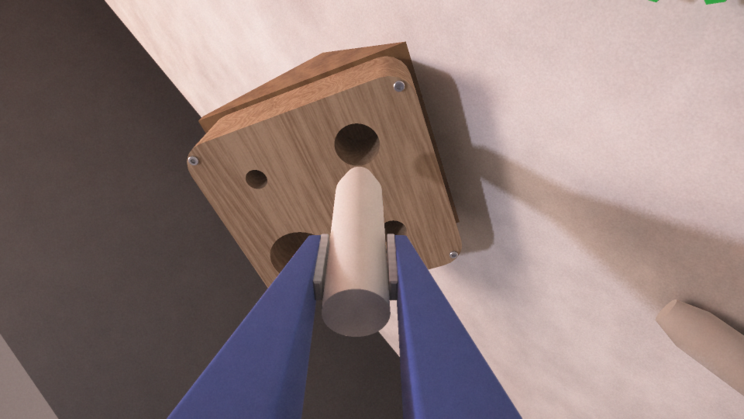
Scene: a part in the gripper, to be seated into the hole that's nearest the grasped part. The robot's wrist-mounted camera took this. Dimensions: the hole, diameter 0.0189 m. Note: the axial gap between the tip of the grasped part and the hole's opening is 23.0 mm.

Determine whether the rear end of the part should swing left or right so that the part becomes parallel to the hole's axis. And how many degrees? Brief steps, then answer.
Tip at [359, 179]
50 mm back along its center line: [357, 270]
If it were straight, that would be at [354, 268]
The difference has a component of 3.0 px right
At about 3.77 px/mm, that's 3.0 / 3.77 = 0.8 mm
Its rear end leans asin(0.8 / 50) = 1° that way, so its tip points left
Answer: 1° left
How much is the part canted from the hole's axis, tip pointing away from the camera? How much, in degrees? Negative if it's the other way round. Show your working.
Tip at [359, 179]
50 mm back along its center line: [357, 270]
If it were straight, that would be at [354, 268]
The difference has a component of 1.7 px away from the camera
At about 2.87 px/mm, that's 1.7 / 2.87 = 0.6 mm
Its rear end leans asin(0.6 / 50) = 1° that way, so its tip points towards the camera
Answer: -1
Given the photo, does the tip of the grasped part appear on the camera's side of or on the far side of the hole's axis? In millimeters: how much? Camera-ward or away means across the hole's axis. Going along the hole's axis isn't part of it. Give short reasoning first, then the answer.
Tip at [359, 179], hole at [357, 145]
Gap along the axis ≈ 23.0 mm
Pushed straight in, it lands at [360, 152]
Its miss has a component of 7.3 px away from the camera
Scale that way ≈ 2.22 px/mm
Offset = 7.3 / 2.22 = 3.3 mm
Answer: 3.3 mm to the far side
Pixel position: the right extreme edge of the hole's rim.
[379, 146]
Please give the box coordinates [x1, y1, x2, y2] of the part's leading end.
[345, 166, 373, 191]
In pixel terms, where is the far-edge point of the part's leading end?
[358, 191]
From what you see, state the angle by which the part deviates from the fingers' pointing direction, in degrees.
1
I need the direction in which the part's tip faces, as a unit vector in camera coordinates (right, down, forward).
[-0.01, -0.55, 0.84]
